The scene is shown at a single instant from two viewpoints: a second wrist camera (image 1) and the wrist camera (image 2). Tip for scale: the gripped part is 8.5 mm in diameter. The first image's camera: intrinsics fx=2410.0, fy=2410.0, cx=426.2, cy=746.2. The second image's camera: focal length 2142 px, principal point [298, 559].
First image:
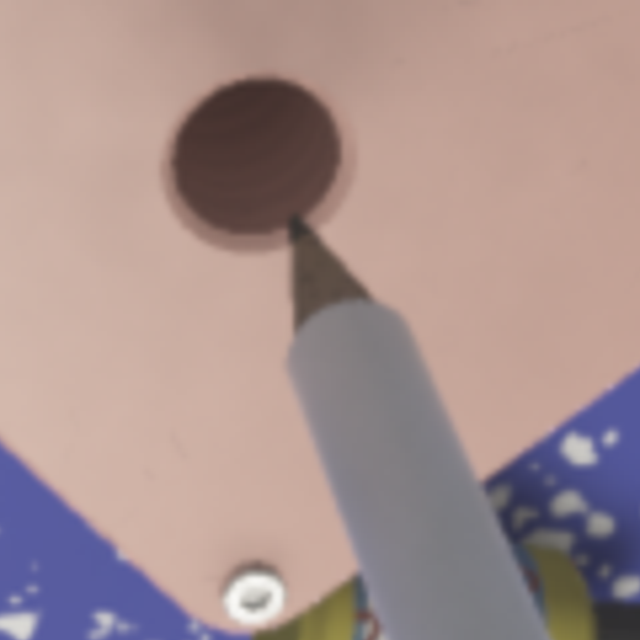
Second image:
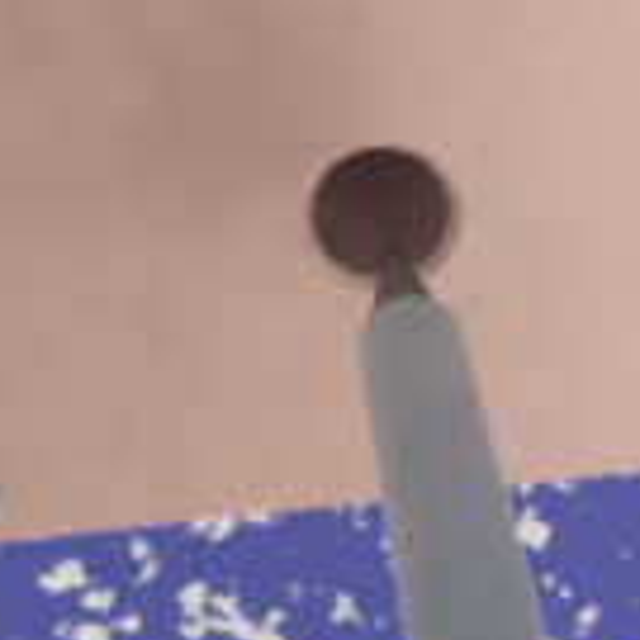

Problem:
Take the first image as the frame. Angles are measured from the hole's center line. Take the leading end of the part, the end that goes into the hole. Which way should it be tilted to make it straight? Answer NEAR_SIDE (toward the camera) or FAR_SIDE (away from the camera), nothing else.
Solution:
FAR_SIDE
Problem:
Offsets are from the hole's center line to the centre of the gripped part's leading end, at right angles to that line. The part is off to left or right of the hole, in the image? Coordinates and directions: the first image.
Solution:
Right
